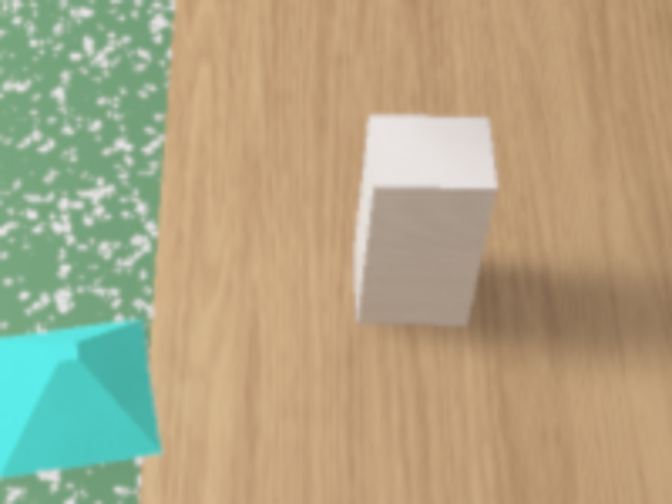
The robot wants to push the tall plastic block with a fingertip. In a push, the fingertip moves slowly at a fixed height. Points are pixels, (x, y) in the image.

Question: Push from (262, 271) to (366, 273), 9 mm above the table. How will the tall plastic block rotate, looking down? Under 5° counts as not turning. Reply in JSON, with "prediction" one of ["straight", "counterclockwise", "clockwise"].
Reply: {"prediction": "straight"}

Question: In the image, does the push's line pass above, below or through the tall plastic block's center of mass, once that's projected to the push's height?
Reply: Through it
